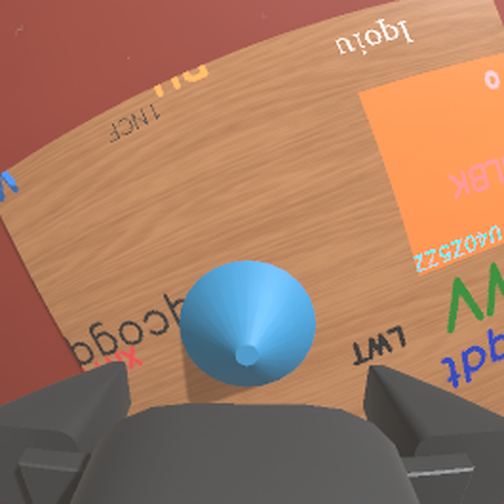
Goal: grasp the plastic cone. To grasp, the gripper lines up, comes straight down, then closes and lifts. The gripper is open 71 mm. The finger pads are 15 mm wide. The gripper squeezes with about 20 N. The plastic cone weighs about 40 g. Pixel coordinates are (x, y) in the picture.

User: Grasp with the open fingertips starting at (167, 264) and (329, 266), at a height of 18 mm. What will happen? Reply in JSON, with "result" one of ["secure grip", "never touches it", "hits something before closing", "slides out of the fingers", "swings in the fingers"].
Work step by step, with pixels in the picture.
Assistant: Way in: clear.
Between the pads: nothing. They close 12 mm to the side of it.
Answer: {"result": "never touches it"}
